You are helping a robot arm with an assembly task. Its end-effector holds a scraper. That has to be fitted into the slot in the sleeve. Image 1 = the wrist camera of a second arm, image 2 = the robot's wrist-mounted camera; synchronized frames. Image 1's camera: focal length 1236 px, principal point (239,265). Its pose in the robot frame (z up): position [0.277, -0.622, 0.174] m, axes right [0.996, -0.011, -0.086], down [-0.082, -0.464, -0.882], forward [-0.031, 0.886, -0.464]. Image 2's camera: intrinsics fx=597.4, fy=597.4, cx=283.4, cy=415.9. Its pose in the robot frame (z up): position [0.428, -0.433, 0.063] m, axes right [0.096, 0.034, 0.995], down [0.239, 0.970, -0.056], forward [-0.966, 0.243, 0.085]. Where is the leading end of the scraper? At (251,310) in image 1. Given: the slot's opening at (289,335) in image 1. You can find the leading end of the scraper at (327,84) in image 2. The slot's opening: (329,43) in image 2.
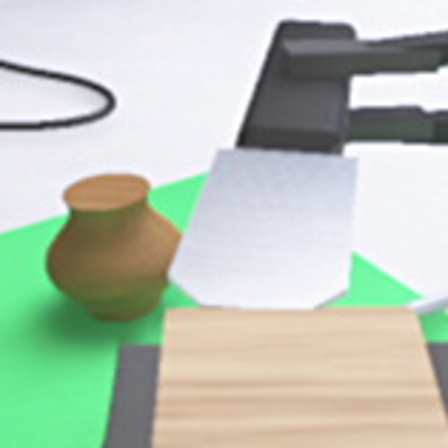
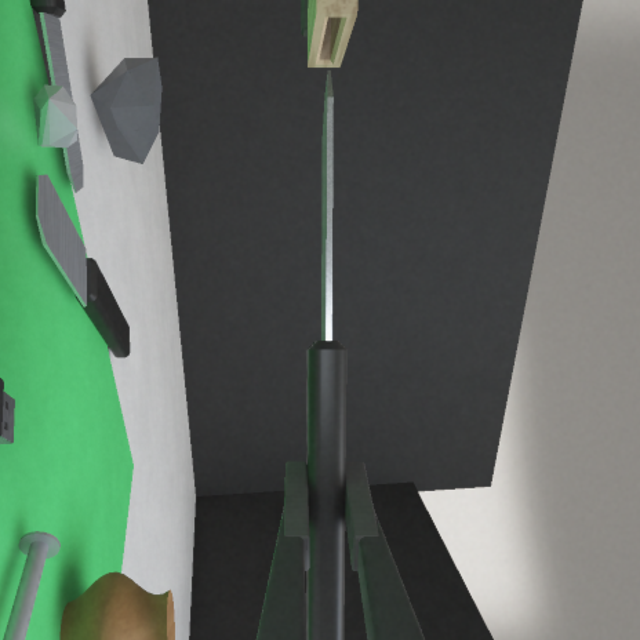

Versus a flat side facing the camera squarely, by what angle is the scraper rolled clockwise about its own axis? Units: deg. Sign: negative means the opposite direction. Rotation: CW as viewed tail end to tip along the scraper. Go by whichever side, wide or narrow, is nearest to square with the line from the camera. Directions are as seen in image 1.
10

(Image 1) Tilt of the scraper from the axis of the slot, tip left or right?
Left

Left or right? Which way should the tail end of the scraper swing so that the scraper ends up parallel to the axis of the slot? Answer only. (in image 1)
Left

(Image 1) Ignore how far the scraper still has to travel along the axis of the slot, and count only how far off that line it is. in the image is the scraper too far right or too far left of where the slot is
too far left

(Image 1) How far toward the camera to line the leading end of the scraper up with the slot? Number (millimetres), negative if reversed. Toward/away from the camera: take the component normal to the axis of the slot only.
-0.4
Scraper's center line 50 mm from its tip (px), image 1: (282,177)
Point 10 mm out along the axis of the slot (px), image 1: (286,300)
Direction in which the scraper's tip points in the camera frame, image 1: [-0.12, 0.43, -0.89]
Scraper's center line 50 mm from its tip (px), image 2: (326,298)
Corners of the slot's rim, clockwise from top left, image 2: (328,19), (342,19), (330,63), (318,63)
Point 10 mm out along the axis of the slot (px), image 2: (328,92)
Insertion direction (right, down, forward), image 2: [0.00, -0.97, -0.24]
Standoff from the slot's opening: 6.9 mm
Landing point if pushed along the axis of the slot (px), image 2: (328,51)
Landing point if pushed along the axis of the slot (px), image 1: (251,334)

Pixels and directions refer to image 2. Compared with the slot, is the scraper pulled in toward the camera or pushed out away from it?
Pushed out

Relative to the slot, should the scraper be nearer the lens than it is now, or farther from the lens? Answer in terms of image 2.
Nearer
